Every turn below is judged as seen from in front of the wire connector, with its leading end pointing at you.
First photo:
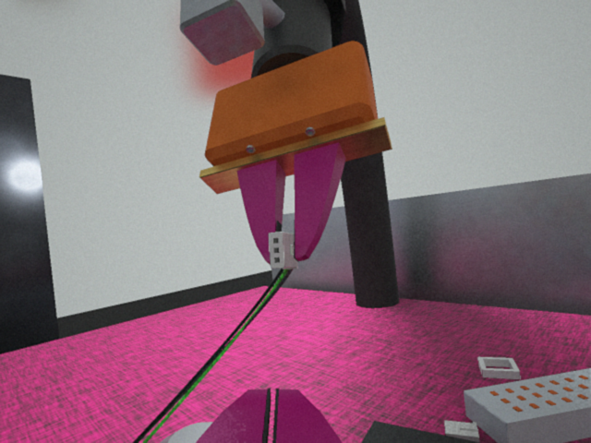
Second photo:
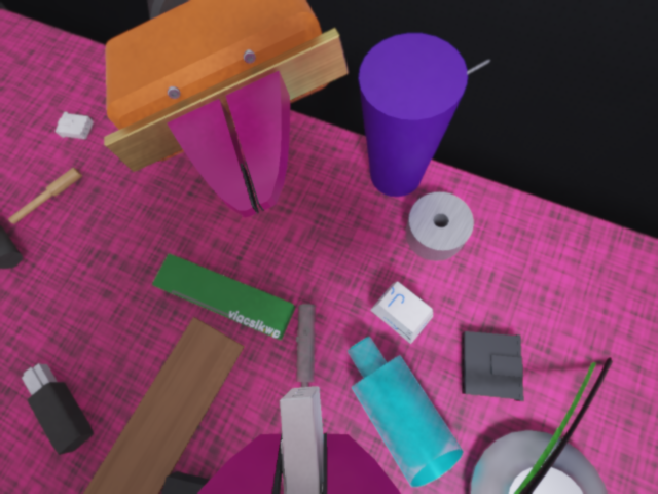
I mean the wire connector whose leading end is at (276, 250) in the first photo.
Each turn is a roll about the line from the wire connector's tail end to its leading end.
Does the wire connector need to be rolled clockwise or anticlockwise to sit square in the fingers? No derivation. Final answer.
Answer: Anticlockwise
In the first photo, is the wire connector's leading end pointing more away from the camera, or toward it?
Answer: Toward
